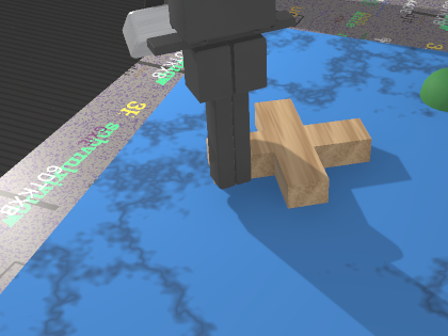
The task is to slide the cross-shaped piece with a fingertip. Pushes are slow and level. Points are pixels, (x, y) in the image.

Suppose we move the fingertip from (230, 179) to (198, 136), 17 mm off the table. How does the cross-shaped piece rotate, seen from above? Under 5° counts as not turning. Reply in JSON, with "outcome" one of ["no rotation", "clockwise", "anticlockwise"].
{"outcome": "clockwise"}

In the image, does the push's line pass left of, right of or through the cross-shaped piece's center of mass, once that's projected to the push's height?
Left of it

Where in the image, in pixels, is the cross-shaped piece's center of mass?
(289, 149)

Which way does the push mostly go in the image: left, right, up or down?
up
